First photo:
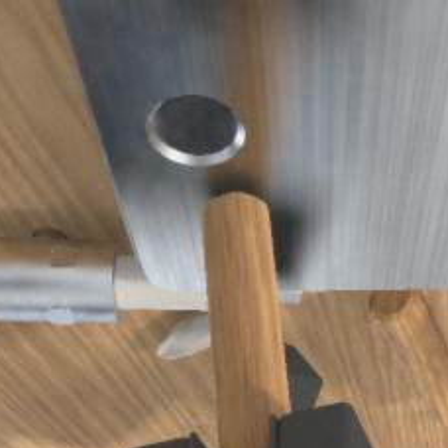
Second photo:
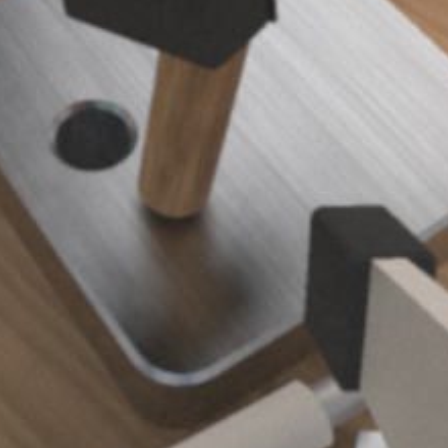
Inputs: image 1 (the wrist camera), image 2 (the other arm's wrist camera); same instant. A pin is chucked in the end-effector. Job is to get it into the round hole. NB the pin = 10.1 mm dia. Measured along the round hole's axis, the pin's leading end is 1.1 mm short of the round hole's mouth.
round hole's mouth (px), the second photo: (92, 134)
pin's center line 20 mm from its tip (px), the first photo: (245, 329)
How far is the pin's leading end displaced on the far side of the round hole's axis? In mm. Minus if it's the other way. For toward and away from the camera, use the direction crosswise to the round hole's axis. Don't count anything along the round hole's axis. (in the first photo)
14
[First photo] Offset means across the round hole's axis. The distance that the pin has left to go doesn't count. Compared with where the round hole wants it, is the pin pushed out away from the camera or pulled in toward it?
Pushed out
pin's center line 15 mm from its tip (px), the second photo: (188, 120)
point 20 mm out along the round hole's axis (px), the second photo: (86, 41)
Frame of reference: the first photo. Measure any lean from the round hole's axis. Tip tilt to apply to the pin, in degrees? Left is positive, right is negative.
-6°
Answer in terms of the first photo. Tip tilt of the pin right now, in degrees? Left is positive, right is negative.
+6°
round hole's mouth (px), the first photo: (195, 132)
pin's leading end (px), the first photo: (234, 209)
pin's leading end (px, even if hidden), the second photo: (173, 190)
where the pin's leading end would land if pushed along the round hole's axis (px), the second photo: (173, 195)
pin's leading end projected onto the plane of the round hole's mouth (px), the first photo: (234, 203)
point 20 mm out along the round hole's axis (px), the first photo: (188, 260)
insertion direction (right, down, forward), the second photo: [0.05, 0.65, 0.76]
